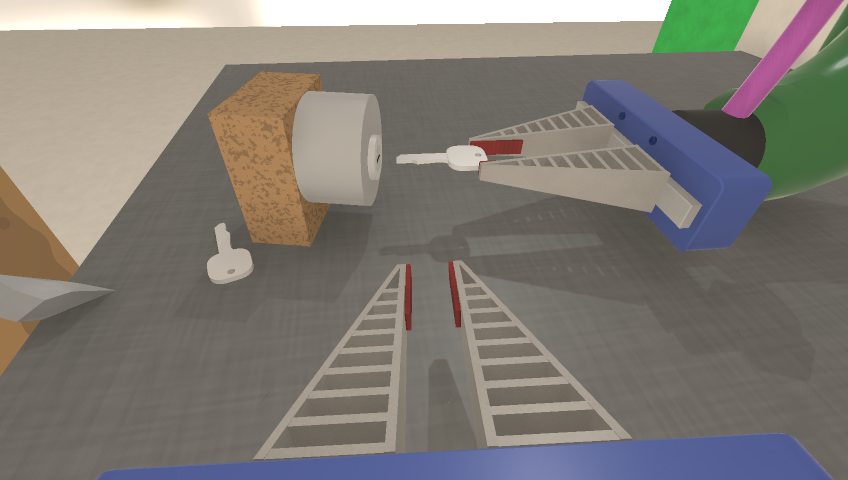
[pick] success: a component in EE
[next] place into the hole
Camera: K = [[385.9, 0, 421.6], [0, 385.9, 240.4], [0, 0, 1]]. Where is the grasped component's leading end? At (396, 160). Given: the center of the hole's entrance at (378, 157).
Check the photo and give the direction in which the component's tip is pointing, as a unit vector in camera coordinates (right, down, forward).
[-0.99, 0.06, -0.10]

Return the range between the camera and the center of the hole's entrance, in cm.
22.9 cm

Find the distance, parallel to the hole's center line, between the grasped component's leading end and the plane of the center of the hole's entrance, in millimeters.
10 mm

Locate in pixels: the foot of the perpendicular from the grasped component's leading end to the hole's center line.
(396, 158)

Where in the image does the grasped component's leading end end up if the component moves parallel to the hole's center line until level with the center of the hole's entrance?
(378, 159)

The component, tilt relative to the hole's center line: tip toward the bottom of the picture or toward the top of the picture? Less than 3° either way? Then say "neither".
Down

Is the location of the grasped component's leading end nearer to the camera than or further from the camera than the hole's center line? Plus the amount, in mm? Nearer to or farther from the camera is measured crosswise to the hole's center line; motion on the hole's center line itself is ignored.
Hard to tell from this view: probably between 1 mm nearer and 13 mm further. I'd look again from closer, or from another side.

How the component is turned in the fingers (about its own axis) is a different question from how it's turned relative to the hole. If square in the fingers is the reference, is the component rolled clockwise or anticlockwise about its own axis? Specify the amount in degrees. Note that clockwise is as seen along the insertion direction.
Can't tell exactly from this view: probably between 23° clockwise and 7° anticlockwise. I'd look again from closer, or from another side.

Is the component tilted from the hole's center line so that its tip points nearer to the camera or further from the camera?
Nearer

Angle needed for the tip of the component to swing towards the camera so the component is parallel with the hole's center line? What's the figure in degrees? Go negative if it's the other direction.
-10

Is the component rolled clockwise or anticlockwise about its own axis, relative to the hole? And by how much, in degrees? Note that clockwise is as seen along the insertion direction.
Hard to tell from this view: probably between 14° clockwise and 16° anticlockwise. A closer look or another angle would help.
